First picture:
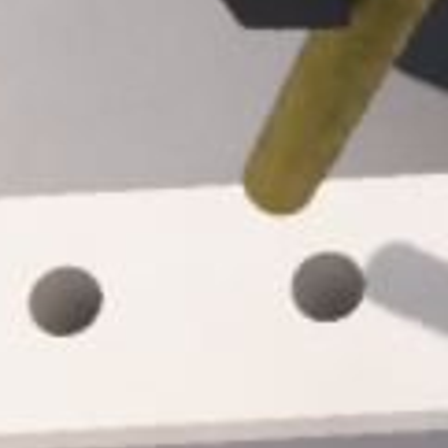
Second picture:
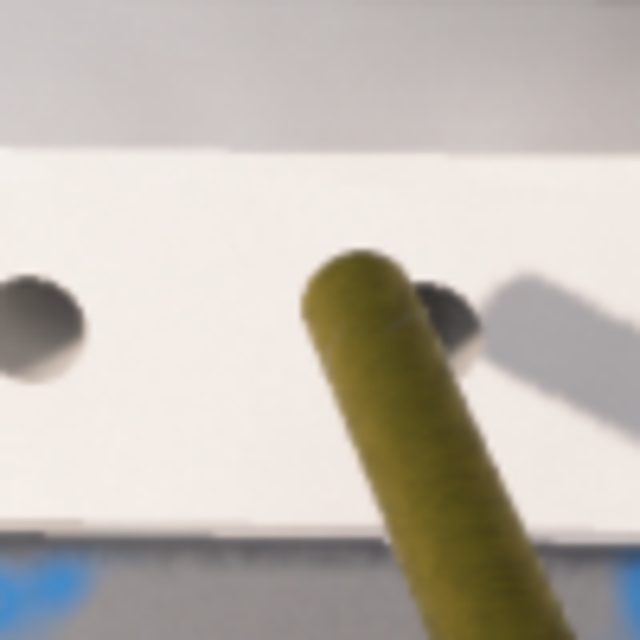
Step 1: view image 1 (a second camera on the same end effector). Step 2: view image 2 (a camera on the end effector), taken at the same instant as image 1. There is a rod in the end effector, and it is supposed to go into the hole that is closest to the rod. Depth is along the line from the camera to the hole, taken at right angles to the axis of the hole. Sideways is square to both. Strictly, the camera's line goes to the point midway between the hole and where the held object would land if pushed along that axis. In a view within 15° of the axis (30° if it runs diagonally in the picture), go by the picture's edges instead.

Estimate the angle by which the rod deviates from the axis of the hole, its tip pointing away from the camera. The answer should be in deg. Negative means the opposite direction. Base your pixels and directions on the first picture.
+13
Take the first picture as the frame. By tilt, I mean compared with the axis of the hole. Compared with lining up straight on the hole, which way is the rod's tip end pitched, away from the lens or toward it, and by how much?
Away from the lens, 13°
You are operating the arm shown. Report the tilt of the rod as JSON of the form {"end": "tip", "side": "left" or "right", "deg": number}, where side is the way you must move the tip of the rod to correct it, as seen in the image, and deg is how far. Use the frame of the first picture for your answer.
{"end": "tip", "side": "right", "deg": 14}
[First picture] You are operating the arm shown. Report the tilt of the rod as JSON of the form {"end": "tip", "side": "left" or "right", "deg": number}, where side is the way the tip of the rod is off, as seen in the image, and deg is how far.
{"end": "tip", "side": "left", "deg": 14}
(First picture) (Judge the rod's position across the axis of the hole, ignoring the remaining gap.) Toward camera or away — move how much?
5.8 mm toward the camera.
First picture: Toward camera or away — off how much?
5.8 mm away from the camera.
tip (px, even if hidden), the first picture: (278,181)
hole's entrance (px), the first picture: (328,286)
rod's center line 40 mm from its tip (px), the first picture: (369,12)
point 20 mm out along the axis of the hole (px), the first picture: (287,196)
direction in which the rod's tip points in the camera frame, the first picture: [-0.28, 0.20, 0.94]
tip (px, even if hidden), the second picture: (355,298)
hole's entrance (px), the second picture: (425,336)
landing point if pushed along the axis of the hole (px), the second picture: (380,240)
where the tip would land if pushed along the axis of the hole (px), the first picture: (298,226)
